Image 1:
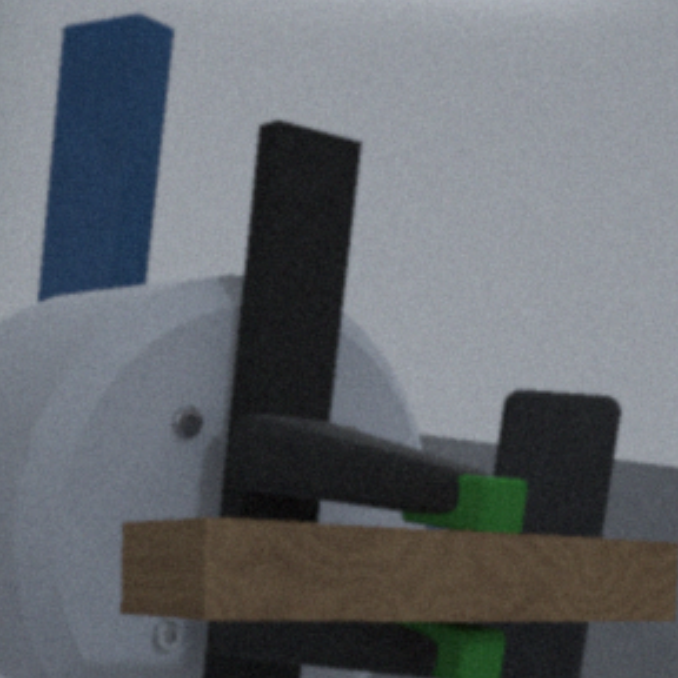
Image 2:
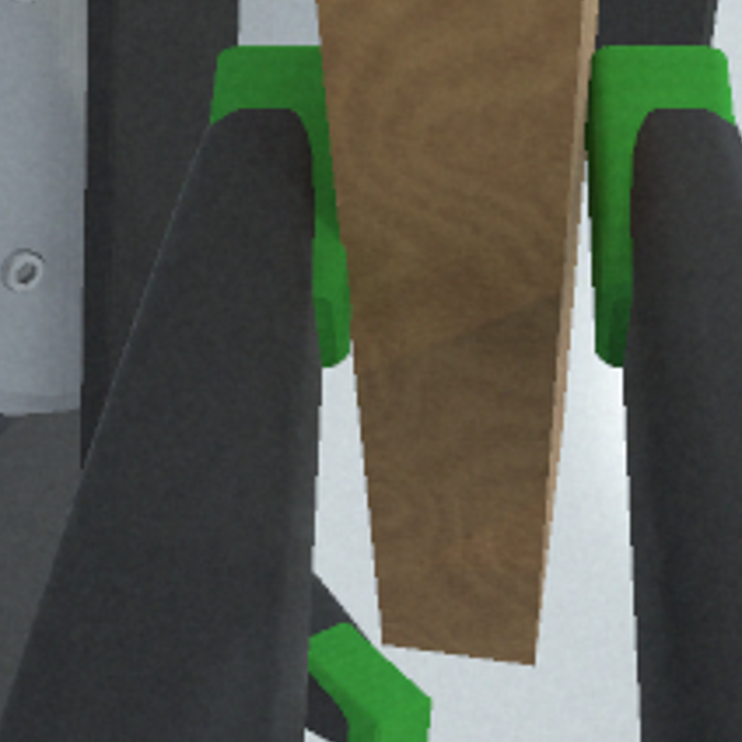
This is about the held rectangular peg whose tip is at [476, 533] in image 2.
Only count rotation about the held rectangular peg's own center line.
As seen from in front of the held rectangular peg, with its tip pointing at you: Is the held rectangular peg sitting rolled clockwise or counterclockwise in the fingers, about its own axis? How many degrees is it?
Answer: 8 degrees counterclockwise

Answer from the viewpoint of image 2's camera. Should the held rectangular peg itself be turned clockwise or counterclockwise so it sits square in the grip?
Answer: Counterclockwise

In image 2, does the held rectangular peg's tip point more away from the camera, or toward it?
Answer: Away

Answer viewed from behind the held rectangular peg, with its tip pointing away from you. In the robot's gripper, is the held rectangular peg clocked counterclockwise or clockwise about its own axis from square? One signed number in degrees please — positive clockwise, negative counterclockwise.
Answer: 8

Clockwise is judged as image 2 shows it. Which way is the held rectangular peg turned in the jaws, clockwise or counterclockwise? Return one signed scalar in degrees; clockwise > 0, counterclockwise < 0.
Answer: 8
